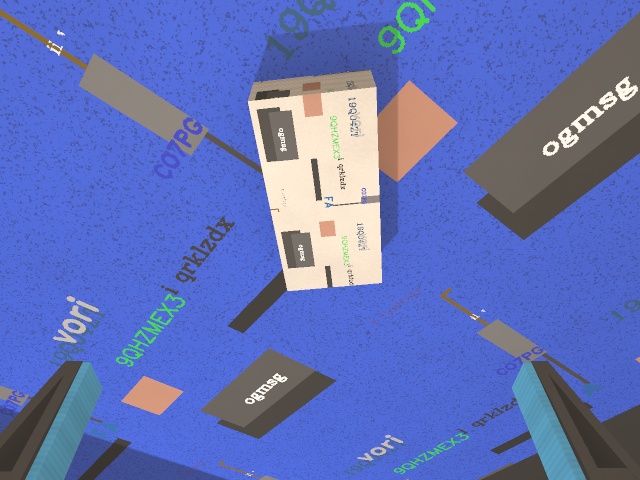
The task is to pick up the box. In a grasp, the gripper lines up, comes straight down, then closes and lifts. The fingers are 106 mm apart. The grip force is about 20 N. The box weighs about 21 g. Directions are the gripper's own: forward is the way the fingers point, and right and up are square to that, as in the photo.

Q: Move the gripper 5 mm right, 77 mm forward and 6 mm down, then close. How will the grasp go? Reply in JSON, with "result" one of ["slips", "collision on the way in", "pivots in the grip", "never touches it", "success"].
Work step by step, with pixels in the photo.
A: Open fingertips: (188, 218) and (455, 219)
Their height above the table: 29 mm
Way in: clear.
Between the pads: nothing. They close 9 mm short of it.
Answer: {"result": "never touches it"}
